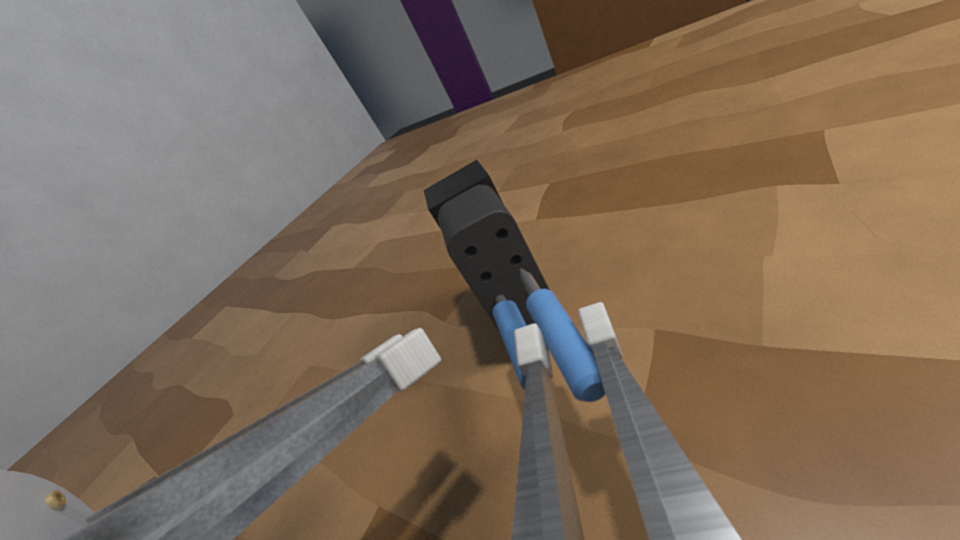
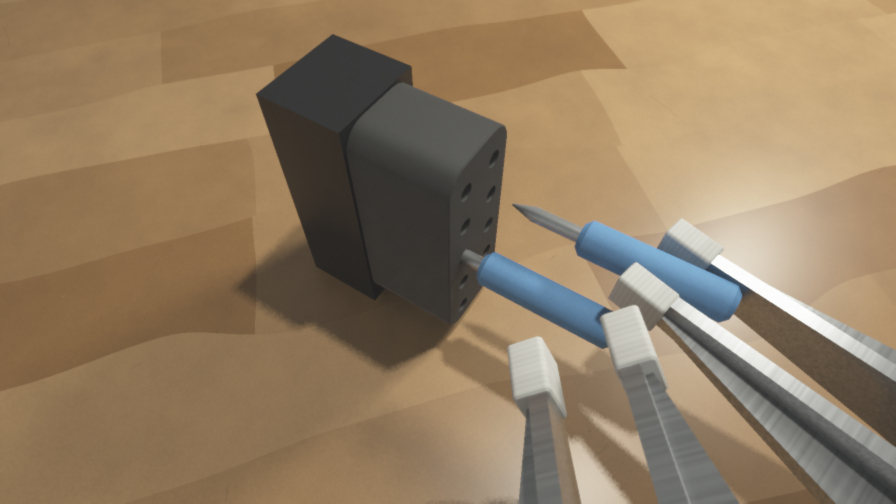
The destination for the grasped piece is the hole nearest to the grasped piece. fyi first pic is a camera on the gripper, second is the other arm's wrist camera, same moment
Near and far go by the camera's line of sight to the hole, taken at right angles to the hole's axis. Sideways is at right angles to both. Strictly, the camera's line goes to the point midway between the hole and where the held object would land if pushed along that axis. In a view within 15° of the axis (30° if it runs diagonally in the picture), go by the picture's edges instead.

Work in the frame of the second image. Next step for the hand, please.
It's lined up and straight, so guide it straight in.
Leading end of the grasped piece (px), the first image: (520, 269)
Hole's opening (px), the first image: (516, 260)
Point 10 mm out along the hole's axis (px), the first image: (522, 270)
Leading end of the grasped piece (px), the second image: (512, 204)
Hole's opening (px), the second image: (491, 194)
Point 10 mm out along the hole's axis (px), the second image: (516, 206)
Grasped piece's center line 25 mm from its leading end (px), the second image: (580, 235)
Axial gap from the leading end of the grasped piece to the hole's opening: 9 mm
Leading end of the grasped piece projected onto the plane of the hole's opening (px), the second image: (490, 194)
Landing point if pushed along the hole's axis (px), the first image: (515, 260)
